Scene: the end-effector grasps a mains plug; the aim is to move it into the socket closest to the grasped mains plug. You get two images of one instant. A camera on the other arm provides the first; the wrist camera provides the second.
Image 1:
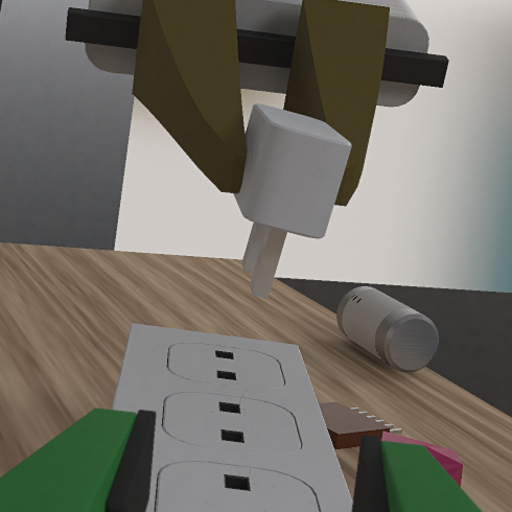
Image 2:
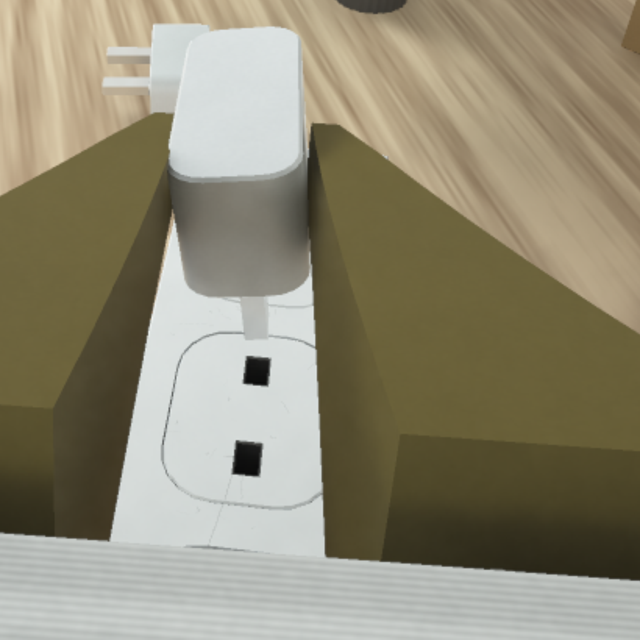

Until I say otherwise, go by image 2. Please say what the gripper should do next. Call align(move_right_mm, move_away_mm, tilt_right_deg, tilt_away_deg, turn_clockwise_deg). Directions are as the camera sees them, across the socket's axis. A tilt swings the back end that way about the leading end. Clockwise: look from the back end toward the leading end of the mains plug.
align(0.4, -0.8, 7, -3, 3)
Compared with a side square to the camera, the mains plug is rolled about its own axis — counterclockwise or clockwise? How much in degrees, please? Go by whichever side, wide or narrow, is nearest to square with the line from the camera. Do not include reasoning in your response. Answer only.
Clockwise, 6 degrees
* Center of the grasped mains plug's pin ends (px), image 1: (253, 281)
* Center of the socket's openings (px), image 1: (230, 421)
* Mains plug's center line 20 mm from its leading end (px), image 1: (276, 204)
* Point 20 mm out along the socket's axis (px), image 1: (242, 344)
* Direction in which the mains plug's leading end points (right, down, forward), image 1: [-0.27, 0.95, 0.16]
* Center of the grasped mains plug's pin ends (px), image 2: (259, 285)
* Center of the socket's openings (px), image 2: (252, 412)
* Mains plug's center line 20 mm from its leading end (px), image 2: (250, 198)
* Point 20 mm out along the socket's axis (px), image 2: (257, 348)
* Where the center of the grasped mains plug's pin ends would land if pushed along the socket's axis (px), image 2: (250, 409)
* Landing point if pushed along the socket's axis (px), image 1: (232, 422)
